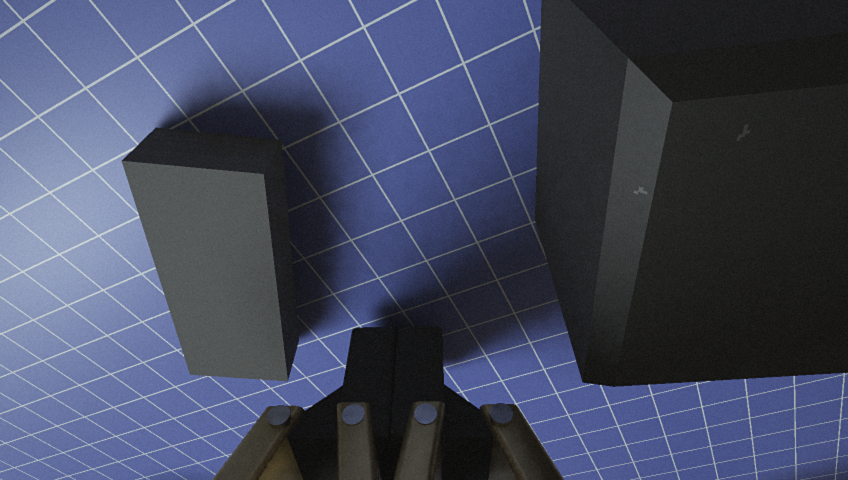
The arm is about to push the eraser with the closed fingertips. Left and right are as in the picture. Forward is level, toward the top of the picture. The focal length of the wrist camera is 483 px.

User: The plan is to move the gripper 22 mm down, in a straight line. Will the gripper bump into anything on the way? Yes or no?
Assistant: Yes

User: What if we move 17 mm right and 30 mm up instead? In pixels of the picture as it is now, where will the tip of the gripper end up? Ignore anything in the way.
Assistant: (474, 476)
